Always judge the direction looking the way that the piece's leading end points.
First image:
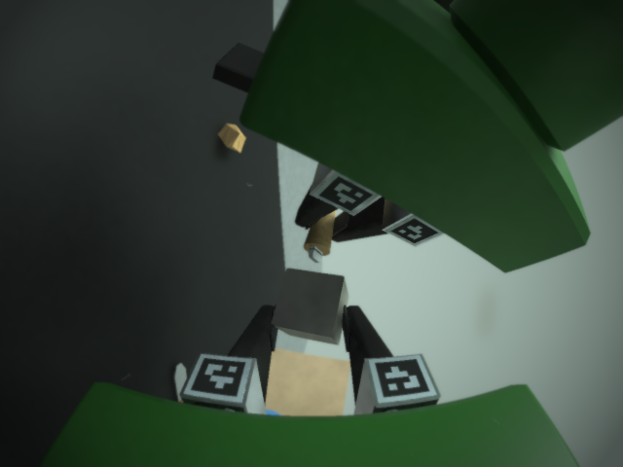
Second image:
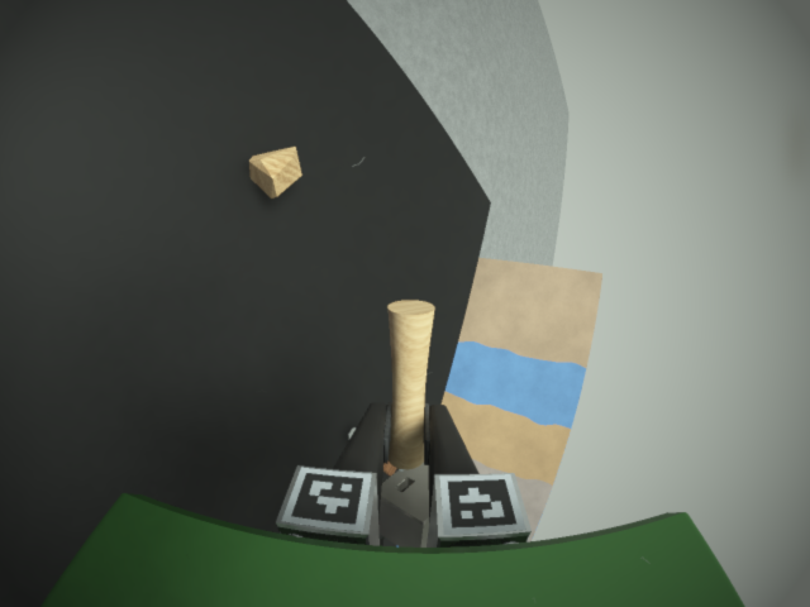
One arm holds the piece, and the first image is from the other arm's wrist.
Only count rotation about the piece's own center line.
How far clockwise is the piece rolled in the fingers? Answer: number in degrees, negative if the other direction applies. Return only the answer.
-30.0
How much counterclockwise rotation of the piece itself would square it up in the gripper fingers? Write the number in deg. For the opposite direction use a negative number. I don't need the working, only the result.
-30.0
